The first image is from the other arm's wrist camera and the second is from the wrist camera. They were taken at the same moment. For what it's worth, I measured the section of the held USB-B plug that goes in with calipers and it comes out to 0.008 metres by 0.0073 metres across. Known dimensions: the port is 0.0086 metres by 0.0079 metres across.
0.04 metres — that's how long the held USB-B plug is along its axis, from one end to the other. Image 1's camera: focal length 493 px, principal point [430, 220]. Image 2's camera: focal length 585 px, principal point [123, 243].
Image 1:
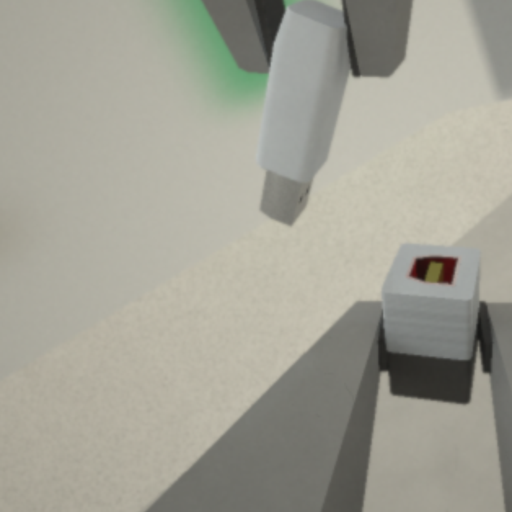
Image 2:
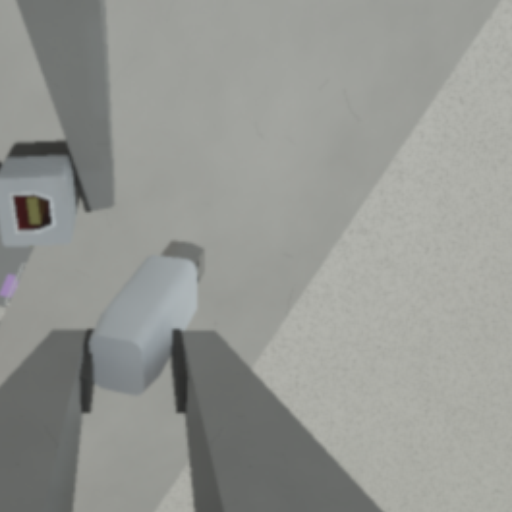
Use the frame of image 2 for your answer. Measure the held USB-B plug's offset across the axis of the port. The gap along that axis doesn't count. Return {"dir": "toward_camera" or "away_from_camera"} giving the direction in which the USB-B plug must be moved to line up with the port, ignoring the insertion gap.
{"dir": "toward_camera"}
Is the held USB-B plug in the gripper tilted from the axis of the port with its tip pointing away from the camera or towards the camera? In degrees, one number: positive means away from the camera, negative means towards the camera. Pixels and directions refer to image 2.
0.9
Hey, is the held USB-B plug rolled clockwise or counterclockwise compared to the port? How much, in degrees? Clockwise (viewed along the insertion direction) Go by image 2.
1.3 deg counterclockwise
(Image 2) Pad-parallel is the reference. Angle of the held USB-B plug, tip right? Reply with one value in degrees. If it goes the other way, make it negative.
21.2
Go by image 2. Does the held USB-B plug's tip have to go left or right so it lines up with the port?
left
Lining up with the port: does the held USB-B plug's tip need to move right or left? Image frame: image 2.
left
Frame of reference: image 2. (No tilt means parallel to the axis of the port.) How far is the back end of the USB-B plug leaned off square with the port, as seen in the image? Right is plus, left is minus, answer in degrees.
-21.7°
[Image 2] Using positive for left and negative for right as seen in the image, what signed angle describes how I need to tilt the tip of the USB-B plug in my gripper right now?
21.7°
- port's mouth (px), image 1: [433, 268]
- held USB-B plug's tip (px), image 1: [282, 210]
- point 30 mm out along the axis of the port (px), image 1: [429, 101]
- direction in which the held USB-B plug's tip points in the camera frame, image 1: [-0.33, 0.77, 0.55]
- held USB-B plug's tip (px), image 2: [188, 258]
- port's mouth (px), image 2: [33, 212]
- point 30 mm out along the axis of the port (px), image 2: [7, 287]
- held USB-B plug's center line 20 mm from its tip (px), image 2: [158, 303]
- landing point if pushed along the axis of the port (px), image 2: [186, 249]
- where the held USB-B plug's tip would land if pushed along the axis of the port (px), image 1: [285, 227]
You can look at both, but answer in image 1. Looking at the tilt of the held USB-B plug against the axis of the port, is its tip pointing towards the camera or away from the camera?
away
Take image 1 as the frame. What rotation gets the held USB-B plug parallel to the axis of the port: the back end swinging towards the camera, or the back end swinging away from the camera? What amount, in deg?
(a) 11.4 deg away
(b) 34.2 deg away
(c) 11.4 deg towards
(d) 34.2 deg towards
a
